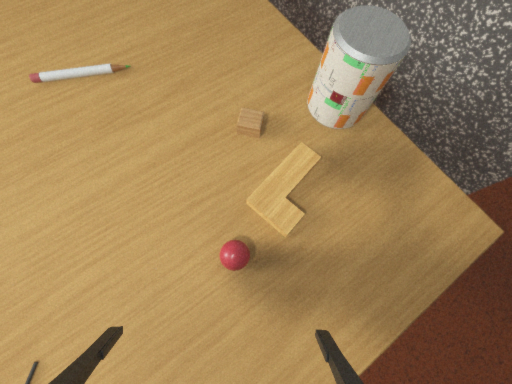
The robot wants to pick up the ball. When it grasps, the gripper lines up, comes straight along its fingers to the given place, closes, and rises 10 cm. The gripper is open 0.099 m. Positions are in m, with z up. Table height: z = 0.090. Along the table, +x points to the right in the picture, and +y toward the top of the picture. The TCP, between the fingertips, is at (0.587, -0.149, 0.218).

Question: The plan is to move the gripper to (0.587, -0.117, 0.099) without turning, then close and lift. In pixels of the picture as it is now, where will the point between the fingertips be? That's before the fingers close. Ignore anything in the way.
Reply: (231, 276)

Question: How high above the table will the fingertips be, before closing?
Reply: 0.009 m

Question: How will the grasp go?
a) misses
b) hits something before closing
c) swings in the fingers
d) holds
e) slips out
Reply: a
